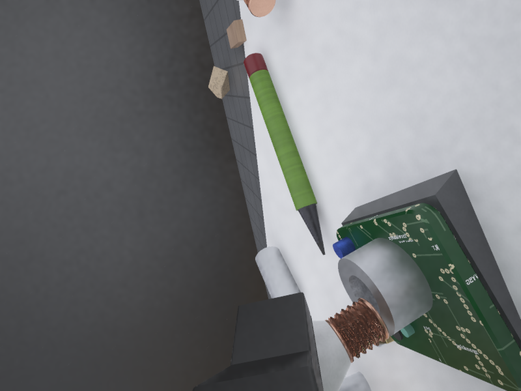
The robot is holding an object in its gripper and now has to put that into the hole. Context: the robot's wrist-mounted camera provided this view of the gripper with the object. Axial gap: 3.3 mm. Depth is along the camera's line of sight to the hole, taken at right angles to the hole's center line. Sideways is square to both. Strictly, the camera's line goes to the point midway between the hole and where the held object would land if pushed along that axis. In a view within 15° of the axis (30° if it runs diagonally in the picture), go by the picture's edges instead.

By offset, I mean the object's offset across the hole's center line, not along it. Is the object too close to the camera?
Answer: Yes.

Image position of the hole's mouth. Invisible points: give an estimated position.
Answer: [363, 296]

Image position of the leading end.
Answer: [374, 317]

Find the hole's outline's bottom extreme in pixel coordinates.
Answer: [378, 317]

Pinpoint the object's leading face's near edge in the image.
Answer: [380, 314]

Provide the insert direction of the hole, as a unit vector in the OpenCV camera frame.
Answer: [0.88, -0.43, 0.22]

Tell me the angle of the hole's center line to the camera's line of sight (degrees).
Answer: 70°

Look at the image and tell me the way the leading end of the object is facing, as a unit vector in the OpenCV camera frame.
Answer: [0.87, -0.46, 0.17]

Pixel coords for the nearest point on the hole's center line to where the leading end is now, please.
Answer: [355, 301]

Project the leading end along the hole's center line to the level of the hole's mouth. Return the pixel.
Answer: [382, 312]
